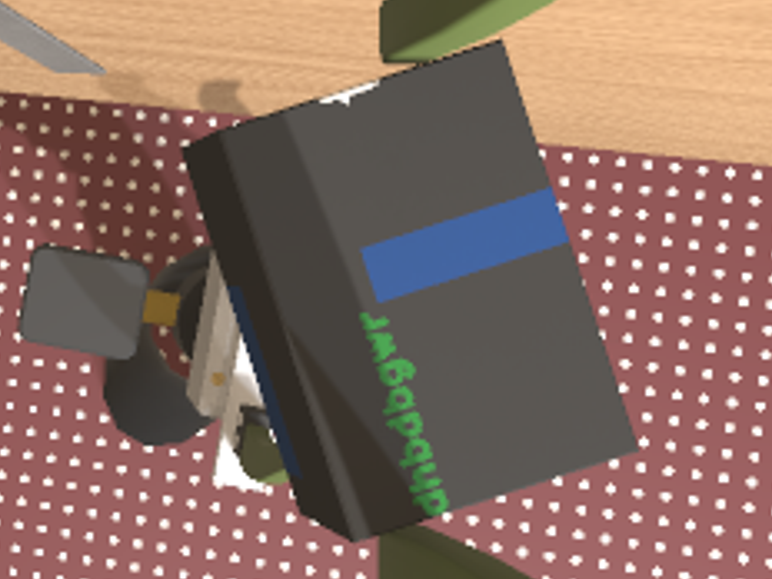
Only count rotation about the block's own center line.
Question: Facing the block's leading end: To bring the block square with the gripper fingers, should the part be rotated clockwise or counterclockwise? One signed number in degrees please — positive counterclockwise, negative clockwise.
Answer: +18
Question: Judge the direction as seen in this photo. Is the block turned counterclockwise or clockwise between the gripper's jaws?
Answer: Counterclockwise
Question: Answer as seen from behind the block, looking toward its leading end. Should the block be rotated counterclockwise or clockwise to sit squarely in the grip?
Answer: Clockwise
